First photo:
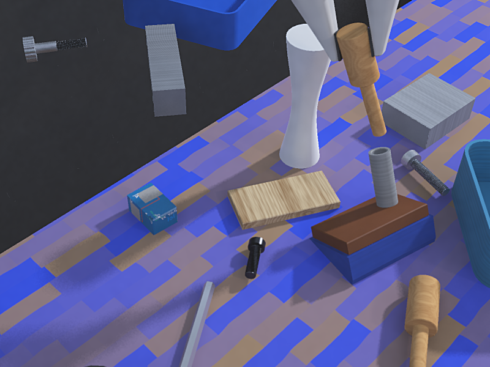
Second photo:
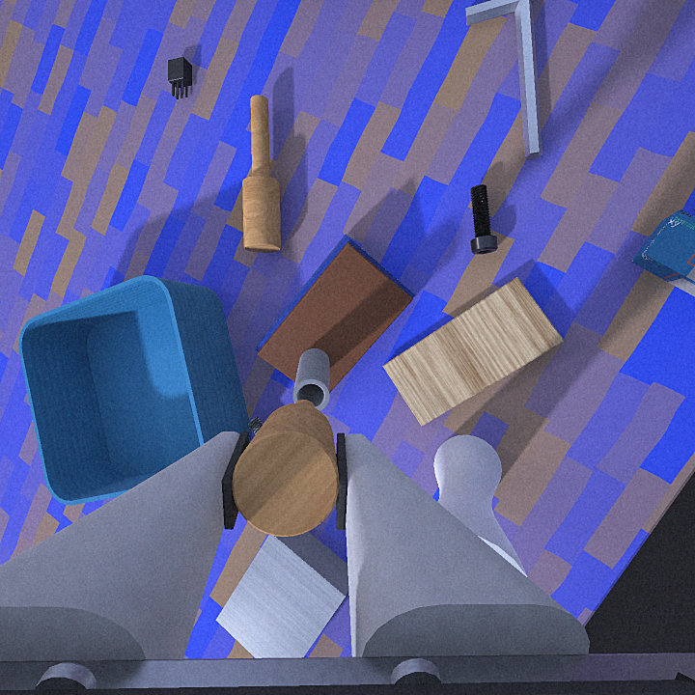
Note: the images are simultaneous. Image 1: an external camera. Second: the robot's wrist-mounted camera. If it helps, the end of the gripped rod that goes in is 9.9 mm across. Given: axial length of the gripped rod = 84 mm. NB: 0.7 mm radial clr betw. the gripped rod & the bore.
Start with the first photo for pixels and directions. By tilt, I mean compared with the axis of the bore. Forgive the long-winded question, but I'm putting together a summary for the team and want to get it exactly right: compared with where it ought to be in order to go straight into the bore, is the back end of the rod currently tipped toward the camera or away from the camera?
Toward
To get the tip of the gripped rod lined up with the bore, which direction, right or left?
Left
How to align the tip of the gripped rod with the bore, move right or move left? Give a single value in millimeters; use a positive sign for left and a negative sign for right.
2
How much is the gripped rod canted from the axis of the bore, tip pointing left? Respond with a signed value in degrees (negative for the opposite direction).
-5
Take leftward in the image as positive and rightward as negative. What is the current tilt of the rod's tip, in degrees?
-5°
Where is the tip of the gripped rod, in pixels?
(379, 132)
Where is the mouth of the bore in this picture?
(379, 151)
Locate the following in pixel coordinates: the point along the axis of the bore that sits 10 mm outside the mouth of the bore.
(377, 138)
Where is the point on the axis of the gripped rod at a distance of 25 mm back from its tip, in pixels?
(371, 104)
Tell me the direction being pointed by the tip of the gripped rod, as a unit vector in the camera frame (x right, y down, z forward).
[0.33, 0.74, 0.59]
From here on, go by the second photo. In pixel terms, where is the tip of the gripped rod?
(303, 411)
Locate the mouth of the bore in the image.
(311, 396)
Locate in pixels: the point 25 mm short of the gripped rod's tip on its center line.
(300, 424)
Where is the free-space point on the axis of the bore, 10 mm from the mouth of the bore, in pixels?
(310, 406)
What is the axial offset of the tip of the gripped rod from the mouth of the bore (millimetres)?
14
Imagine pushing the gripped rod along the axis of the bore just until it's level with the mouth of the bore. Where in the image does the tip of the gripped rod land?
(305, 396)
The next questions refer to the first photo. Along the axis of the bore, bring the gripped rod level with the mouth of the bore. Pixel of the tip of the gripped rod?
(382, 150)
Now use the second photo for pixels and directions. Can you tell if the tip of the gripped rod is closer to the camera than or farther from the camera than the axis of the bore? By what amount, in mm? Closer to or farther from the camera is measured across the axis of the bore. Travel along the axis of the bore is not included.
0 mm
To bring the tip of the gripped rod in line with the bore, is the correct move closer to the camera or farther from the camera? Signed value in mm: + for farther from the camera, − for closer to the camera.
0
